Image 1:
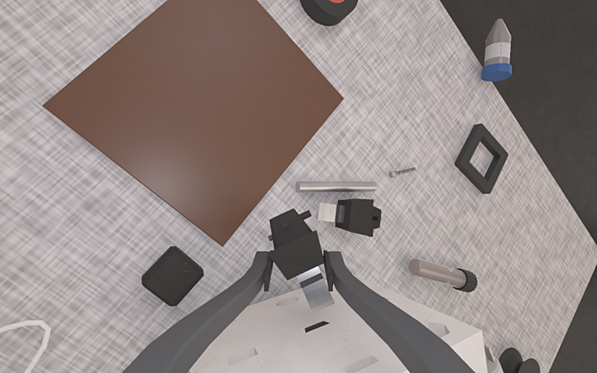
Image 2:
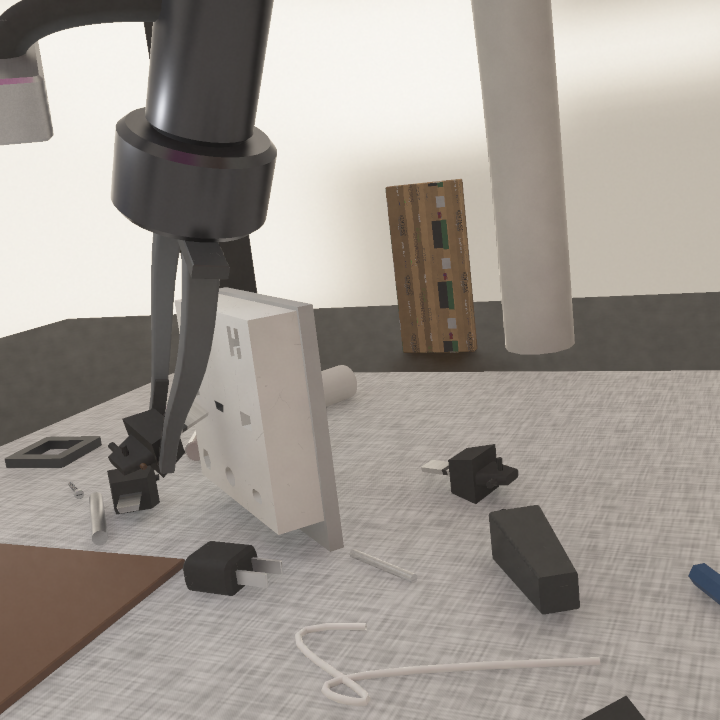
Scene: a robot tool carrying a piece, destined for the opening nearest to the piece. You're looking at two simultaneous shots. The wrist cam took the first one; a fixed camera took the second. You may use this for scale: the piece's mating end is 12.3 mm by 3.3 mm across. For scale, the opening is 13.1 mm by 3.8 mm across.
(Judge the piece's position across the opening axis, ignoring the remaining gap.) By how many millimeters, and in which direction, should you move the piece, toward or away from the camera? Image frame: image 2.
6.2 mm toward the camera
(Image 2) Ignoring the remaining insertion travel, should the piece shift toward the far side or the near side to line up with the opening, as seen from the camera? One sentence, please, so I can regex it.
It should shift toward the near side.
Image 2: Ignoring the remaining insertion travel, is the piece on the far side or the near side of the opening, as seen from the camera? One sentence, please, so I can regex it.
It is on the far side.
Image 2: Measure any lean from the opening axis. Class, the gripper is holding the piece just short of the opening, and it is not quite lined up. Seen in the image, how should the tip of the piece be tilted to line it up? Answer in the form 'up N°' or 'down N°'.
down 20°
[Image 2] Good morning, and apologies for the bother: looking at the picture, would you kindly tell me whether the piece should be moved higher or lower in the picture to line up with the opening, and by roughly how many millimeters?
Lower, by 1.0 mm
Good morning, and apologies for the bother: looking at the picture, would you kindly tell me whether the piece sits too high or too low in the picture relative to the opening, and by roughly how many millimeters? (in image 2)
Too high, by 1.0 mm
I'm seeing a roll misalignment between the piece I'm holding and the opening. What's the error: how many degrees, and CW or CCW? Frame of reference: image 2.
25° CW
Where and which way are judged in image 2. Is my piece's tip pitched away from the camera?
Yes.
